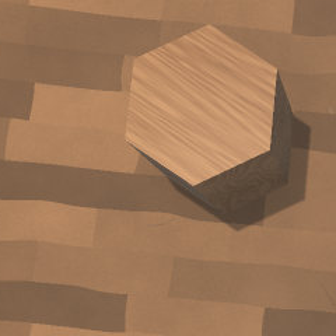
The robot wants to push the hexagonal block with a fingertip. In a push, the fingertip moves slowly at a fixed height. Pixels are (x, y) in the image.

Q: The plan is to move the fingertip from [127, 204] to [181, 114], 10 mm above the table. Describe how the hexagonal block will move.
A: It slides, and turns clockwise by about 35° (seen from above).
